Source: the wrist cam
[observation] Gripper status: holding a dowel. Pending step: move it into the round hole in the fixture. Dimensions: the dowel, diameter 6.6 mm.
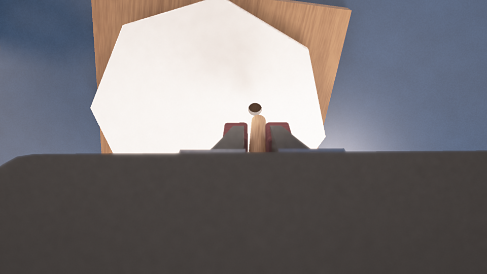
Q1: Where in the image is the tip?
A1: (258, 121)

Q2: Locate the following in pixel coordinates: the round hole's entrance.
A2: (255, 109)

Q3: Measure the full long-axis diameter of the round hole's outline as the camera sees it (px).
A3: 14 px

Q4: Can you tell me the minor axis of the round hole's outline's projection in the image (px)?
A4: 13 px

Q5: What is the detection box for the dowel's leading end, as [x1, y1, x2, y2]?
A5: [251, 114, 265, 127]

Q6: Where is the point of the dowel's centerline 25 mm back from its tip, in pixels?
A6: (257, 149)

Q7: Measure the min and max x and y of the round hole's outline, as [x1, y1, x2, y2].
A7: [248, 102, 262, 115]

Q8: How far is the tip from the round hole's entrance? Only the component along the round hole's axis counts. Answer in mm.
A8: 19.0 mm

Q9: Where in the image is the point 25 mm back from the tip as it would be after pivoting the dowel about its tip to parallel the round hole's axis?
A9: (259, 147)

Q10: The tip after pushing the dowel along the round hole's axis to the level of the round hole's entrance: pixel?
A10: (258, 106)

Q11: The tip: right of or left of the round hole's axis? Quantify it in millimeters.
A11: Right, 1.7 mm

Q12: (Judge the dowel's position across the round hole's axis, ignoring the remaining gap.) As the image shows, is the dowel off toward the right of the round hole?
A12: Yes

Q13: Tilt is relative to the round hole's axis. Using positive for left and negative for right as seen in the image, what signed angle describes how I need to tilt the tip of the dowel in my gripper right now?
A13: 2°

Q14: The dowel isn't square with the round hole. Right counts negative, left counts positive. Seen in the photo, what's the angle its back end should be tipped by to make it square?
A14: -2°

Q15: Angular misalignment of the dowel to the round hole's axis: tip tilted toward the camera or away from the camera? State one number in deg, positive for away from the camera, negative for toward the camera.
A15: -3

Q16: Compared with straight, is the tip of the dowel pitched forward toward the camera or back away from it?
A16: The tip is pitched forward toward the camera.

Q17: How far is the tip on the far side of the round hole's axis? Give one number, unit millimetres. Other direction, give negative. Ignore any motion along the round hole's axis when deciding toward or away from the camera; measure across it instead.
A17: -1.7
